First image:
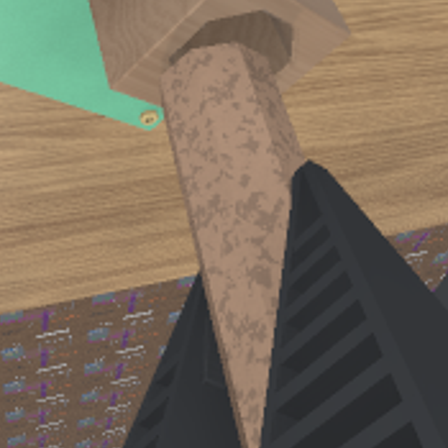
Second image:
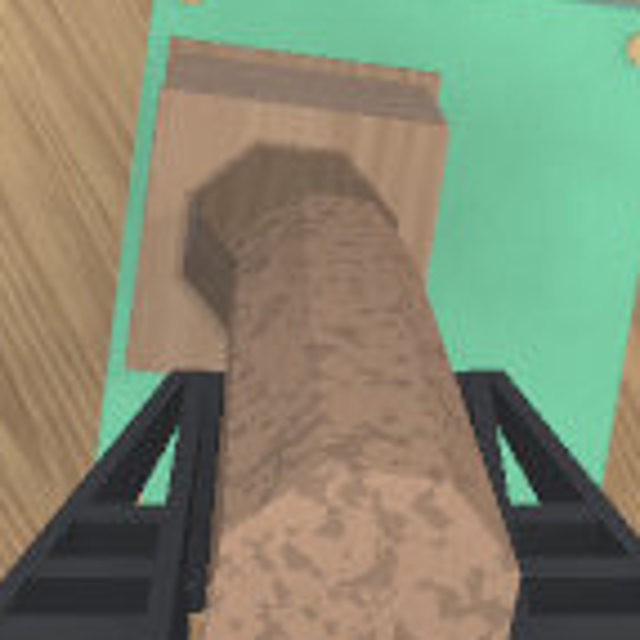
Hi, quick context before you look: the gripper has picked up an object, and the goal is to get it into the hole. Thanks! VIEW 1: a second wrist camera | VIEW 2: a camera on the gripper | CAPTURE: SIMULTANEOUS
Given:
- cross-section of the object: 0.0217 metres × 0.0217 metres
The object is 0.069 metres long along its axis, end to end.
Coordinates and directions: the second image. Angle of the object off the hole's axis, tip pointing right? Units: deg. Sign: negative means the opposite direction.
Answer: -1

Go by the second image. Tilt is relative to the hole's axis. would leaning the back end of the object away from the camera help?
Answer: no

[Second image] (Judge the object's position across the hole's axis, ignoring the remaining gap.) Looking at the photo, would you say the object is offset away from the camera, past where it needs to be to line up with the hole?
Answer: Yes

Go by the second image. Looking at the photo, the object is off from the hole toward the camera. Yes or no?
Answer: No

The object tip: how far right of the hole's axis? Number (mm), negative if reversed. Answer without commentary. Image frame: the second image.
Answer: 5

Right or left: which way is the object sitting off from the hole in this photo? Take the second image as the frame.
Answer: right
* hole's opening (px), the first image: (235, 61)
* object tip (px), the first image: (213, 82)
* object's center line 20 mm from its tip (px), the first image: (238, 163)
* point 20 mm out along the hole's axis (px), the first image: (267, 139)
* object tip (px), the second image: (323, 280)
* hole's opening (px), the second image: (285, 249)
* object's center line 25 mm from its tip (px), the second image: (332, 363)
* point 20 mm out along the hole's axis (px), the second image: (283, 302)
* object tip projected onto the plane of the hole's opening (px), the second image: (322, 274)
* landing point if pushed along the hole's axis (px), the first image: (210, 73)
